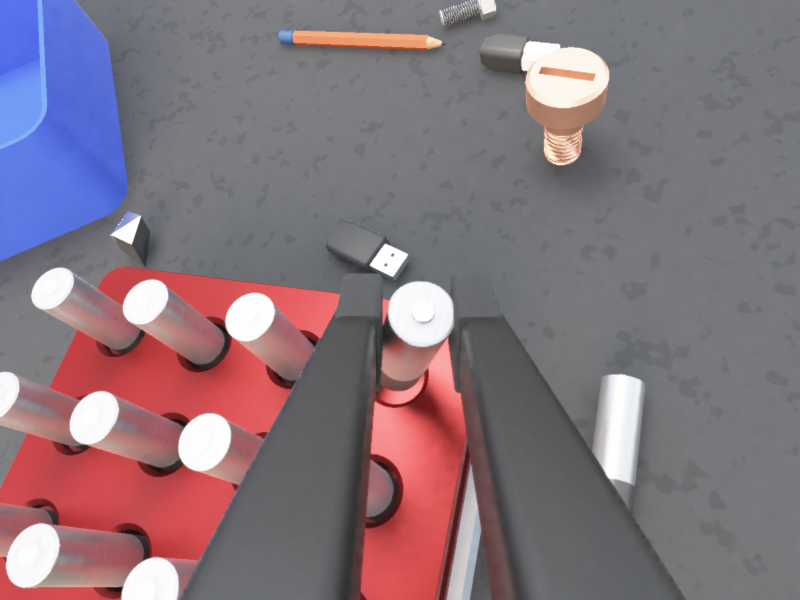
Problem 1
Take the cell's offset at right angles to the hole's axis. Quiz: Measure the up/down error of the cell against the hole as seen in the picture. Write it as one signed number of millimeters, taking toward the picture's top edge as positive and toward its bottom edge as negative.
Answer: -2.0 mm
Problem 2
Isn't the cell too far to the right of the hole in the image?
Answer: Yes
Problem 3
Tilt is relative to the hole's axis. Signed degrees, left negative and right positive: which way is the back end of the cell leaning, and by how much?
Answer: +17.9°
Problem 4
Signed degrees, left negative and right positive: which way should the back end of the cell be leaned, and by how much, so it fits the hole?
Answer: -17.9°
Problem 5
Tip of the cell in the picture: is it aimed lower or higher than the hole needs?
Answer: higher
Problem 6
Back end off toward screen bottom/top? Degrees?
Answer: Toward screen bottom, 6.7°
